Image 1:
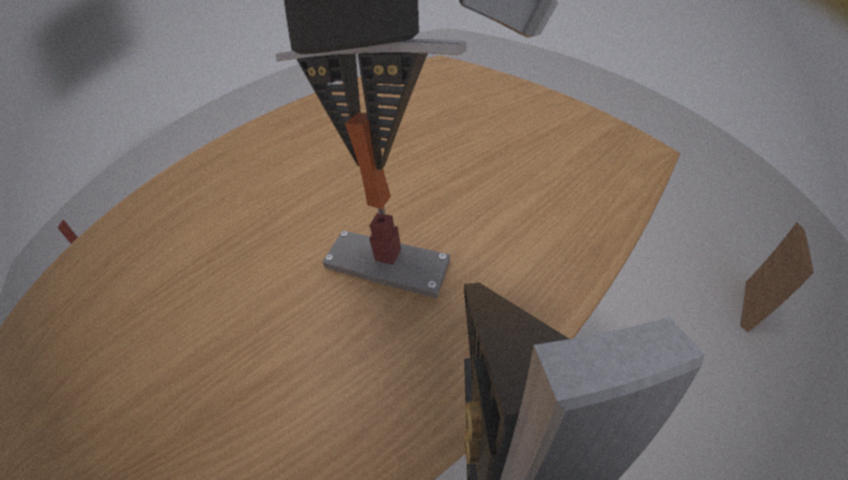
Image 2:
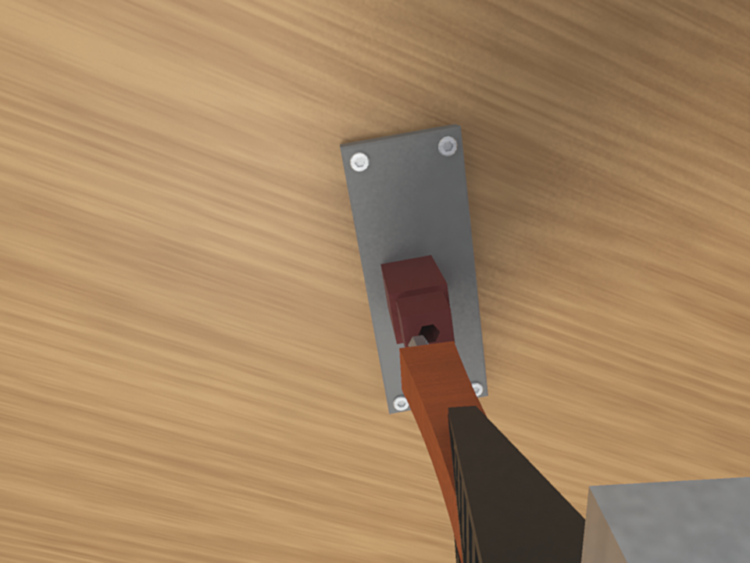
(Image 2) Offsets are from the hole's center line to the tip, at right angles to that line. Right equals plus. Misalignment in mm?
-3.9 mm

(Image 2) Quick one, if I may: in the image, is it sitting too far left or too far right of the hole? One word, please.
left

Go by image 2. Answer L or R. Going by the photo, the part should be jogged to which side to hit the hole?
R

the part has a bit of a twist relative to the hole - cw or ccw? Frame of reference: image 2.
cw

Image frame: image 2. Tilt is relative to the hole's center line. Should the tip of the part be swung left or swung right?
It should be swung right.

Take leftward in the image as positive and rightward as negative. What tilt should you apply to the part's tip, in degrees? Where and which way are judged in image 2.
-3°

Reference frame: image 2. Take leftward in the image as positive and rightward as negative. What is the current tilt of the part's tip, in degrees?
3°
